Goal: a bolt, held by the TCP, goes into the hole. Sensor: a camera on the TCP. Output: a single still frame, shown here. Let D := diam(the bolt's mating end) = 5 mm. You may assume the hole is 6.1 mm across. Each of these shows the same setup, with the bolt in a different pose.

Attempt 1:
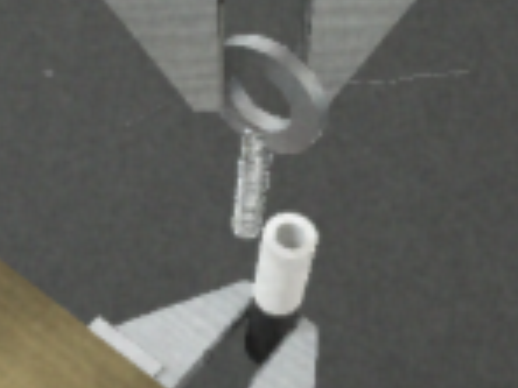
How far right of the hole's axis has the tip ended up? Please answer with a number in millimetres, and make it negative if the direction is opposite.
-8.0
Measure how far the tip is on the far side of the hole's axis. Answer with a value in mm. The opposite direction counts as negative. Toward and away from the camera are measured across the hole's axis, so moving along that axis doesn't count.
-5.3
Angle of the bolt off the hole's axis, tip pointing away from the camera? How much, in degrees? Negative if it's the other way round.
1
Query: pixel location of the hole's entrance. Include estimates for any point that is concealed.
(290, 235)
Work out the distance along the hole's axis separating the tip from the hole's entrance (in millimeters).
7.2

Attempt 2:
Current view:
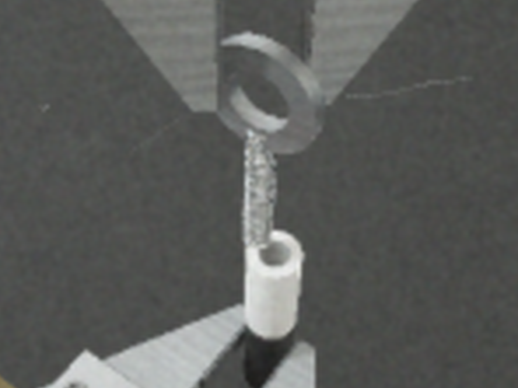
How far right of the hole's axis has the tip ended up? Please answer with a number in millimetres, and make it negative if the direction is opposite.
-3.1
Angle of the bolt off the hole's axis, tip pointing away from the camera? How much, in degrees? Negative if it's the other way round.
0
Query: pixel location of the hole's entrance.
(274, 253)
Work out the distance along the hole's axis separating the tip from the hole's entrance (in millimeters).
4.6

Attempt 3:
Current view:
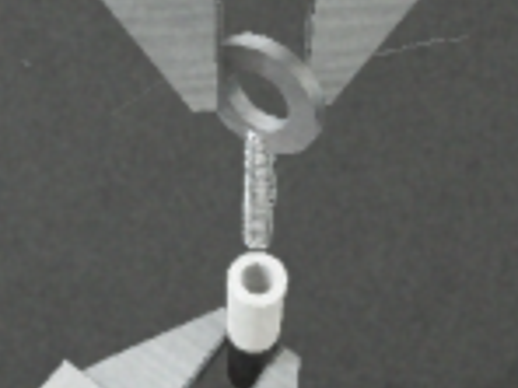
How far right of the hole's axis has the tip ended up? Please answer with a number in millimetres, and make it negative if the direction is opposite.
-0.5
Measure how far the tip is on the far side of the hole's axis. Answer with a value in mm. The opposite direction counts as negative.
6.4
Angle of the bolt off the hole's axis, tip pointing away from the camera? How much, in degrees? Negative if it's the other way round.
-7
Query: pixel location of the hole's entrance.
(257, 278)
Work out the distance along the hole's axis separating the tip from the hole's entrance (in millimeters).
2.7

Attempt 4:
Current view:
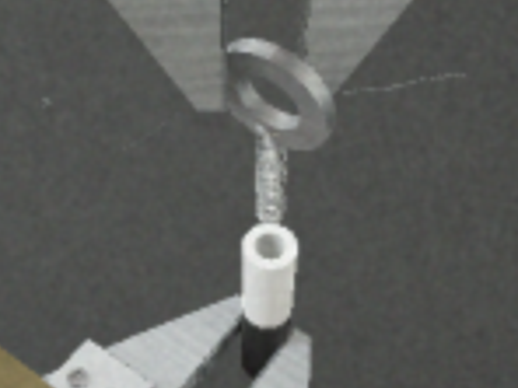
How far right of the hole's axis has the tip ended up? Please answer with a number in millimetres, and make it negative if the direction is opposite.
-0.2
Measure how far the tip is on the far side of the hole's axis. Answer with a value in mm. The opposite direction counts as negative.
1.3
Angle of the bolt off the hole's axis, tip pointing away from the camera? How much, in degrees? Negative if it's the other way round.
8
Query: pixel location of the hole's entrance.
(270, 245)
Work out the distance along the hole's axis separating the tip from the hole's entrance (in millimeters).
8.2

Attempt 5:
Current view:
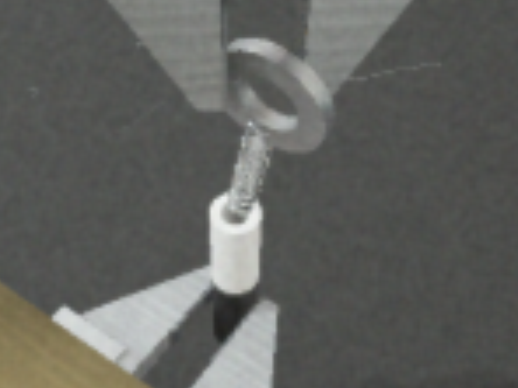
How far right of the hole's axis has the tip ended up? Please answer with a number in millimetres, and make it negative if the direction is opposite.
1.0
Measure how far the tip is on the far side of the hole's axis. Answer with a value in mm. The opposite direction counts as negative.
-5.6
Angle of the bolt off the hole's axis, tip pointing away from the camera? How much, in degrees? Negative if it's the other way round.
12
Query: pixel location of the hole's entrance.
(235, 212)
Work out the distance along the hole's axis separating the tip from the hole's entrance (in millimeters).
10.0

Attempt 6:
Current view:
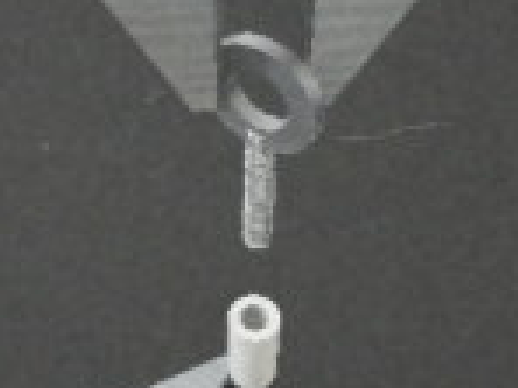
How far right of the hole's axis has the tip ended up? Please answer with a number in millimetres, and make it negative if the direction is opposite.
0.0
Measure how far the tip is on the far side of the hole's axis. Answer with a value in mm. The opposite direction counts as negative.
0.0
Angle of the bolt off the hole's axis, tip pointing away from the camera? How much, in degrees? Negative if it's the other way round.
0
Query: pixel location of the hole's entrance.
(254, 317)
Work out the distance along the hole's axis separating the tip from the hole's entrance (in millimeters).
26.1

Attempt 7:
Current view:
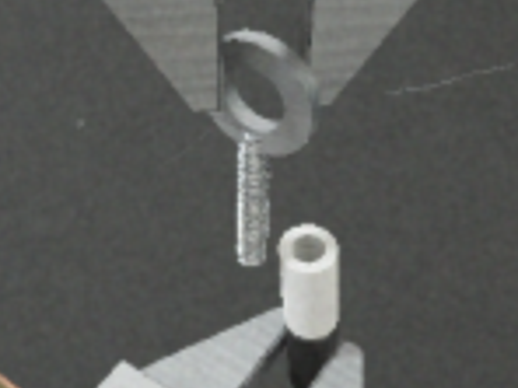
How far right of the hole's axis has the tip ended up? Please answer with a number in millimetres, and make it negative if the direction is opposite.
-9.7
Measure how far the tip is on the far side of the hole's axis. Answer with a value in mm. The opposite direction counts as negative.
-1.1
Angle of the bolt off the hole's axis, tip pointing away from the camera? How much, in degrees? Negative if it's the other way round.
-5
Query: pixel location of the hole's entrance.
(307, 248)
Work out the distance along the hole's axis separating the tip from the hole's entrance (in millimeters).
0.5

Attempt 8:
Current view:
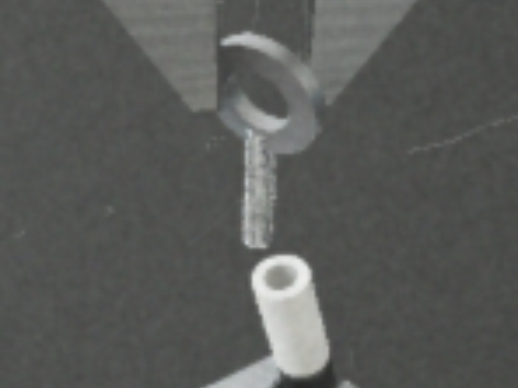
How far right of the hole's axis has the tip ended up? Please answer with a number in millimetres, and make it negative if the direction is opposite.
-2.0
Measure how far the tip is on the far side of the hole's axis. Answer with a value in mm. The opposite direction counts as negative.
6.4
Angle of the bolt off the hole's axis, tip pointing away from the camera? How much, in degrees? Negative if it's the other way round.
12
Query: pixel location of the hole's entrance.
(280, 276)
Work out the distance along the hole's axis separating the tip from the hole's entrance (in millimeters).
3.9
